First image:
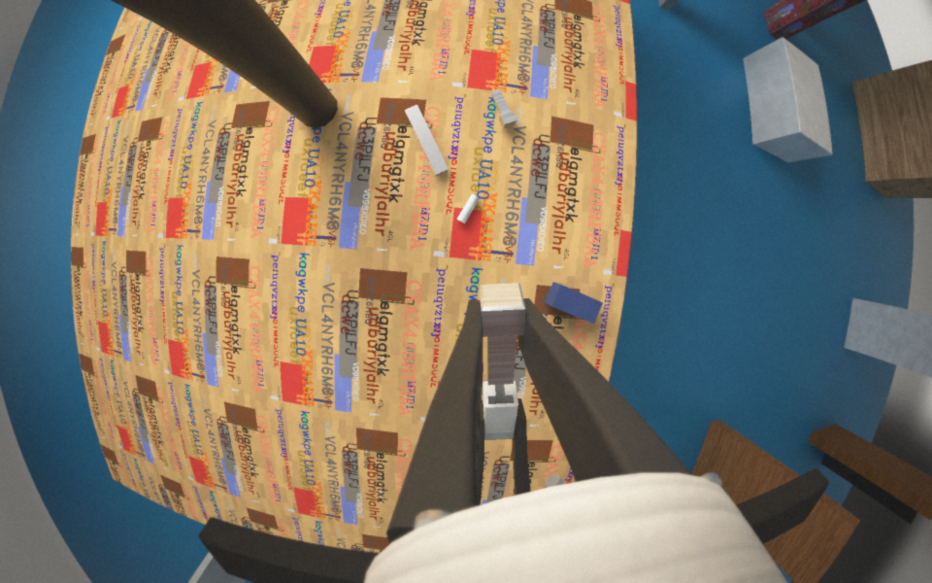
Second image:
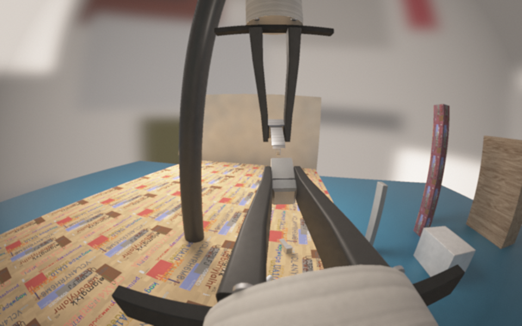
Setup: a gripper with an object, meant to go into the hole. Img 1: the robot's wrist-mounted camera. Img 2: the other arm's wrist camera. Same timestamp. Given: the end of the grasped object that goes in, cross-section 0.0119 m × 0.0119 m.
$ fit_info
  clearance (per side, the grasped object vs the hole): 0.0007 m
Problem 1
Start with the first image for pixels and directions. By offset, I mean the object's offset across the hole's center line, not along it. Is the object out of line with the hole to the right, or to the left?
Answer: left

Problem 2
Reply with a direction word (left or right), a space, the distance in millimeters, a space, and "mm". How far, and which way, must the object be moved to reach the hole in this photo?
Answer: right 0.8 mm

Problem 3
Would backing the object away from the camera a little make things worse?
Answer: No

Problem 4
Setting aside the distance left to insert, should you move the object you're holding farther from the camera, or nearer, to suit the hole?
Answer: Farther
